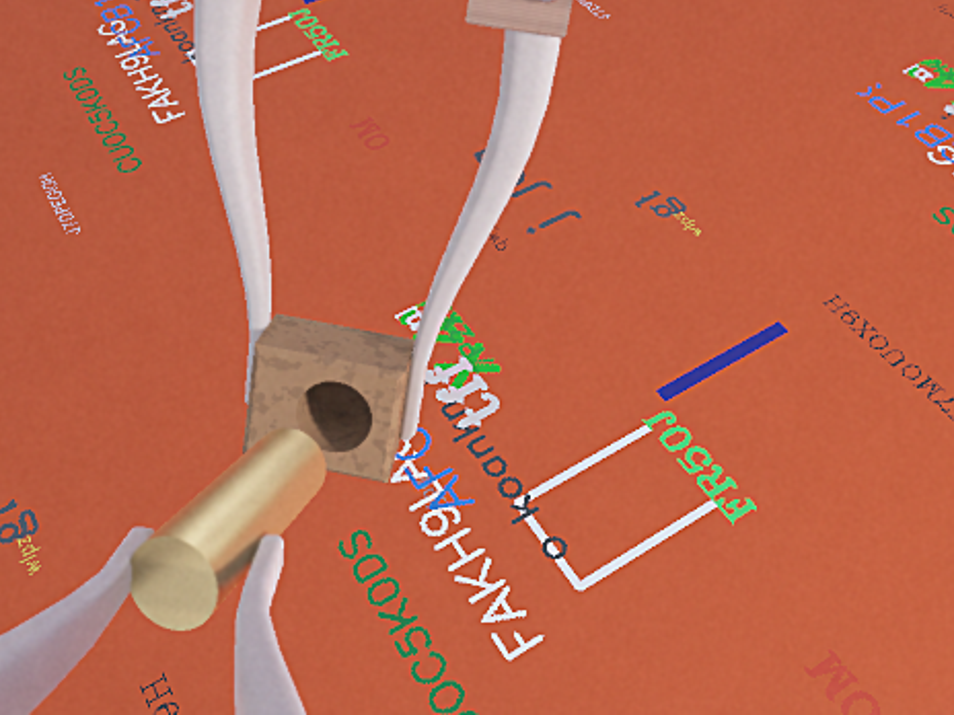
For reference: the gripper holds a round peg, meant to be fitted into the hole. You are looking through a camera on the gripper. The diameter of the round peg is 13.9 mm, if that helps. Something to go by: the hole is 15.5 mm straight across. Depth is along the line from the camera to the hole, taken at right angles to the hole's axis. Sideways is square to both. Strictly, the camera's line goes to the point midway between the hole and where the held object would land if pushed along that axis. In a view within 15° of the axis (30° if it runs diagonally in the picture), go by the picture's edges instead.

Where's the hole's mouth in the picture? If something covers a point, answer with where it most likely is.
(333, 417)
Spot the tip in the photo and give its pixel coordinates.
(289, 464)
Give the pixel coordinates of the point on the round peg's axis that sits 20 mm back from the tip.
(245, 510)
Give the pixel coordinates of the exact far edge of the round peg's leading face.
(275, 496)
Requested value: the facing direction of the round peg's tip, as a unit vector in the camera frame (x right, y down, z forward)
[0.28, -0.14, 0.95]
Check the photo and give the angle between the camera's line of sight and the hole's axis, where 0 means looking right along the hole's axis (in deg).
28
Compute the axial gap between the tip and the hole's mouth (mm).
19.6
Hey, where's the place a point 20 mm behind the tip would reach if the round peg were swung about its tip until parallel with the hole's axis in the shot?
(261, 524)
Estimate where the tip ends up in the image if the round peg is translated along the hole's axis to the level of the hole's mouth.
(312, 417)
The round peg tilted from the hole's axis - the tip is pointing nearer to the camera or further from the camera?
further
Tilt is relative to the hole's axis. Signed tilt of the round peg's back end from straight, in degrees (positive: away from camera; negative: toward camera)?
-3°
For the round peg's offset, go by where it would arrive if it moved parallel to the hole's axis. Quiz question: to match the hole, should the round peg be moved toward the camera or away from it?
Toward it
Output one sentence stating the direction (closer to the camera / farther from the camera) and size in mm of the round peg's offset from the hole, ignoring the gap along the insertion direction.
The round peg is 2.1 mm farther from the camera.
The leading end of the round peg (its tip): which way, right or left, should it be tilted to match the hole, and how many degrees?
Left, 10°
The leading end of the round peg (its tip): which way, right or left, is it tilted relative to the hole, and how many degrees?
Right, 10°
